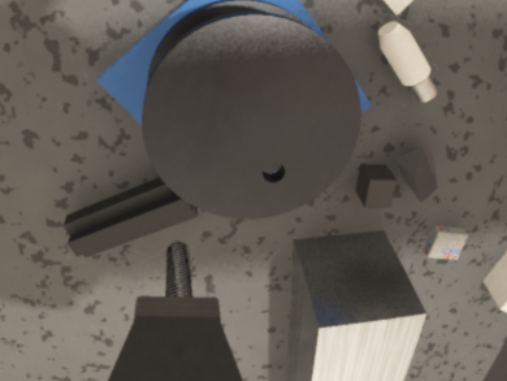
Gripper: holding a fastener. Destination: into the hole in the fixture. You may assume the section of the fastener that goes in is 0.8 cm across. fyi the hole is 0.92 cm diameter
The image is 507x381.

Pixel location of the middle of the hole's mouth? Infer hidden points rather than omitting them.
(273, 172)

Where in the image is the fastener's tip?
(177, 251)

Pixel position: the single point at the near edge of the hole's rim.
(272, 162)

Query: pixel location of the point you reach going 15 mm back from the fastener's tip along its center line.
(178, 274)

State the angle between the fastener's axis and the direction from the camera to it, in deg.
29

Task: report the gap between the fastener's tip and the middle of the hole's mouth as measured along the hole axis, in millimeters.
39.7

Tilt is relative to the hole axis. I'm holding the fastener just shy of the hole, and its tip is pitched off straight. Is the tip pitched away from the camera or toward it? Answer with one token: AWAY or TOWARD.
AWAY

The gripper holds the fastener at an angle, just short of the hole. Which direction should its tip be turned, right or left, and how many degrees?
Right, 3 degrees

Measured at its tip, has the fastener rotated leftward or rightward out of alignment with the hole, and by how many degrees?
Leftward, 3°
